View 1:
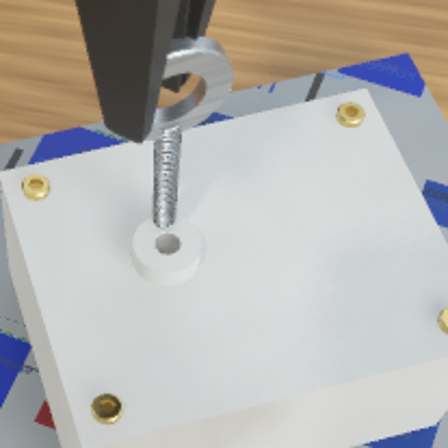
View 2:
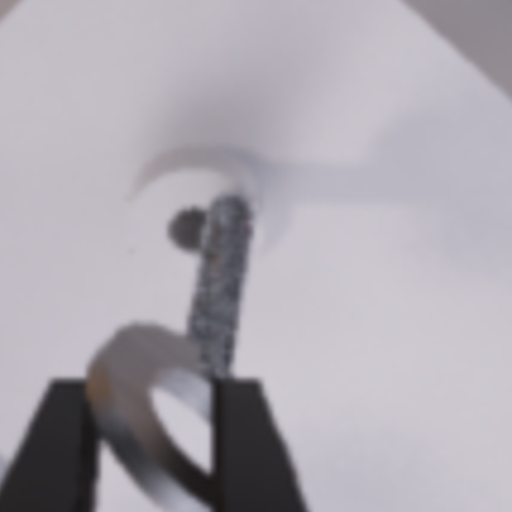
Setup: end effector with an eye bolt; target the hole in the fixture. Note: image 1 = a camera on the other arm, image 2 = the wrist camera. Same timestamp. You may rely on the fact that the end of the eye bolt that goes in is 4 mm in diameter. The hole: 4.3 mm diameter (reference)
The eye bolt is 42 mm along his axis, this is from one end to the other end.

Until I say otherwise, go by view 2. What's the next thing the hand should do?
Tilt the eye bolt's rear end 5° to the right, pivoting on its tip. Shift the eye bolt 3.0 mm to the left and 2.4 mm further from the camera. Then guide it straight in.
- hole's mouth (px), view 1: (167, 243)
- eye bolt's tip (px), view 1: (164, 219)
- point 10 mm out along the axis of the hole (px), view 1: (172, 206)
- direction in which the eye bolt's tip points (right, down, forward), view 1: [0.07, 0.36, 0.93]
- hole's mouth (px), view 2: (195, 230)
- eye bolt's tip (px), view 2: (232, 212)
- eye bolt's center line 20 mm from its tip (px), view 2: (210, 338)
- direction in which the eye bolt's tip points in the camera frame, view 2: [0.09, -0.47, 0.88]
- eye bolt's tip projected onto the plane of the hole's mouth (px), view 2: (231, 204)
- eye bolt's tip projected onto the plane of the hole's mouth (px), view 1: (163, 223)
